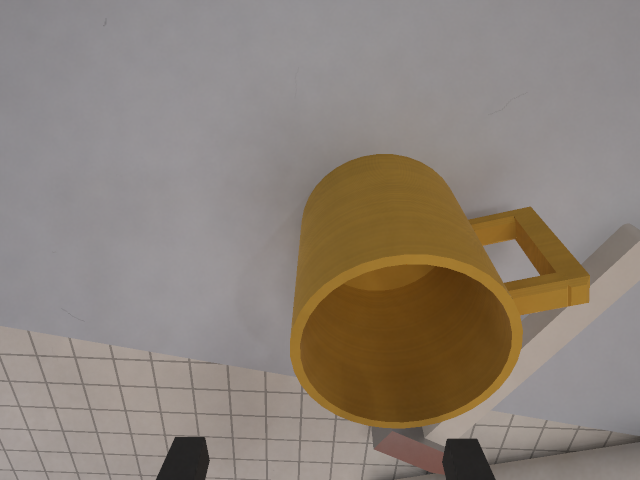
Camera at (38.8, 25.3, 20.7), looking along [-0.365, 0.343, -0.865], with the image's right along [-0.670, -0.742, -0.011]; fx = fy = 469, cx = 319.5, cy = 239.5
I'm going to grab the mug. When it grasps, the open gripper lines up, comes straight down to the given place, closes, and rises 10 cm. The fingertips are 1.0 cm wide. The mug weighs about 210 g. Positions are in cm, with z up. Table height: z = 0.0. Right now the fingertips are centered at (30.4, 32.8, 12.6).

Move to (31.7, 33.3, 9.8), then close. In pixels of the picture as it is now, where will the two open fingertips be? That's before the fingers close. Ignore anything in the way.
(184, 357) and (387, 358)

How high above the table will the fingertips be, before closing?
9.8 cm

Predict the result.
The fingers miss it, and close on air.
